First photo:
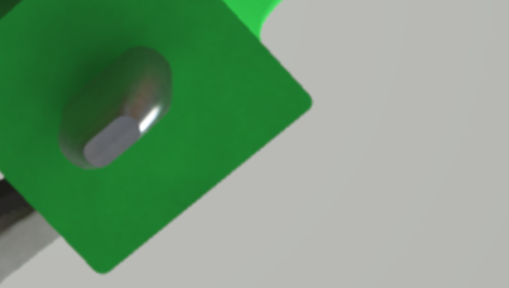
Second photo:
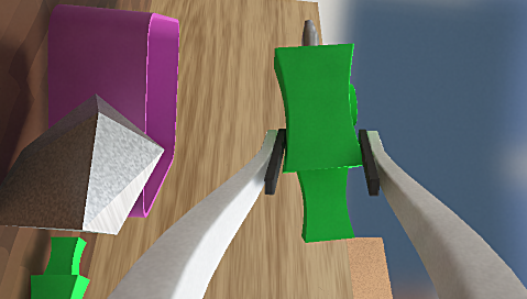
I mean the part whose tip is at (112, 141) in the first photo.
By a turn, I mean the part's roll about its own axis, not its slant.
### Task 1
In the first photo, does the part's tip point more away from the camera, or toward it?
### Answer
Toward
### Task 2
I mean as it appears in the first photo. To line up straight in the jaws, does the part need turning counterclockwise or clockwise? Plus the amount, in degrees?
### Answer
Clockwise, 6°
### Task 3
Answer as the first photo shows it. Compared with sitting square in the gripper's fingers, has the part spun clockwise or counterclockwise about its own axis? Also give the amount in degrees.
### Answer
Counterclockwise, 6°
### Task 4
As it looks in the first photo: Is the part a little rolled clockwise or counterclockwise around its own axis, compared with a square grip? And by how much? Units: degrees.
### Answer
Counterclockwise, 6°
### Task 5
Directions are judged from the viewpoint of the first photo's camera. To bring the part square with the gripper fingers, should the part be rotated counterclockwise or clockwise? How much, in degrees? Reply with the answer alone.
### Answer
Clockwise, 6°
